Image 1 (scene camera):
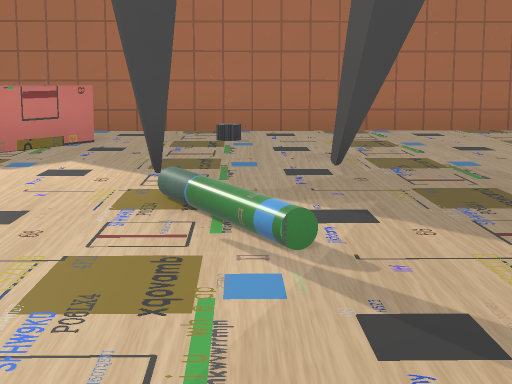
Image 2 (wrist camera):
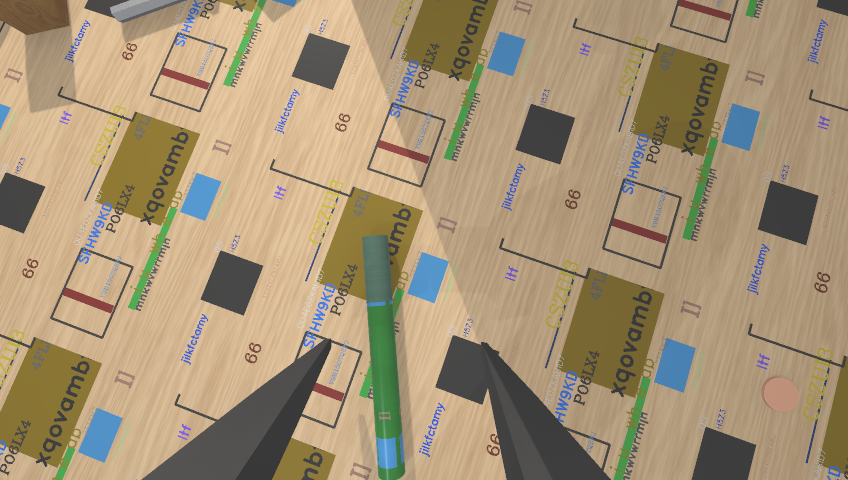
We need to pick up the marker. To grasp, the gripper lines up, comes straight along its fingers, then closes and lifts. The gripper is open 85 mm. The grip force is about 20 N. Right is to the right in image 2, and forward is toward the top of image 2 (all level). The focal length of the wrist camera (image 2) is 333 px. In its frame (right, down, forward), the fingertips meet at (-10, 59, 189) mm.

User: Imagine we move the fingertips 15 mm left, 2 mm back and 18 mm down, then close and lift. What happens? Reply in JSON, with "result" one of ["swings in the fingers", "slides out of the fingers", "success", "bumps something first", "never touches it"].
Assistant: {"result": "success"}

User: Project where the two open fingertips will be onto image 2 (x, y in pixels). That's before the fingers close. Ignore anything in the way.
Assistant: (316, 339) and (452, 342)

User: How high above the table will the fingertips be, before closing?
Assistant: 4 mm
